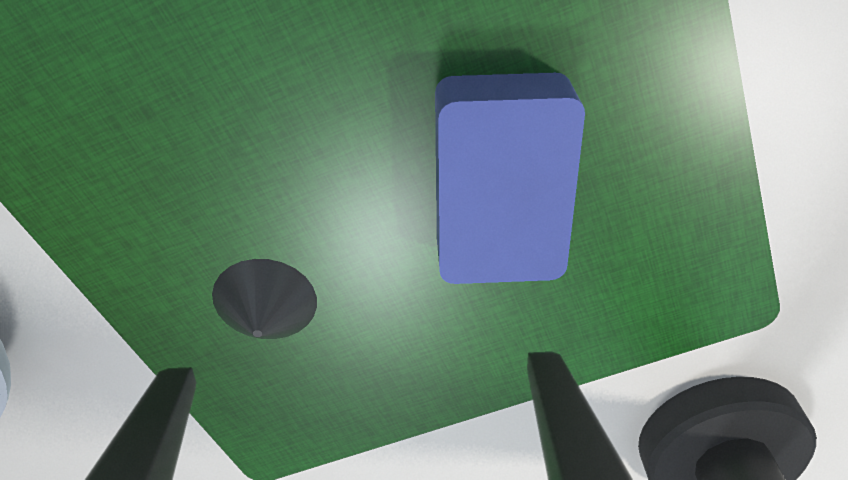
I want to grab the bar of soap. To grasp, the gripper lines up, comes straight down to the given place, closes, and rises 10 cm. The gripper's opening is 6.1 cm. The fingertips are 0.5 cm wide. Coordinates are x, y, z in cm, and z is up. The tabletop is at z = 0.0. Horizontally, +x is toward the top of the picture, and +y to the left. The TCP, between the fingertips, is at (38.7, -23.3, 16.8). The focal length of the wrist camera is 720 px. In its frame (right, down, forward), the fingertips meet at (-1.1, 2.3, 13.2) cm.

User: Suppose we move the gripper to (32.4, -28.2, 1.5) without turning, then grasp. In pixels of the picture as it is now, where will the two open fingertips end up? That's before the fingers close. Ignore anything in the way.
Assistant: (426, 211) and (575, 205)

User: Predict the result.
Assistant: It's held firmly, and lifts cleanly.

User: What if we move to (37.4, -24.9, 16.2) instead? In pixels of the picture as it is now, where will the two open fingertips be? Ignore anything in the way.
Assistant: (289, 397) and (593, 384)

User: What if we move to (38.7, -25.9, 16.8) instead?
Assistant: (335, 371) and (665, 357)

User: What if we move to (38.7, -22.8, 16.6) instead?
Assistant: (169, 368) and (499, 354)
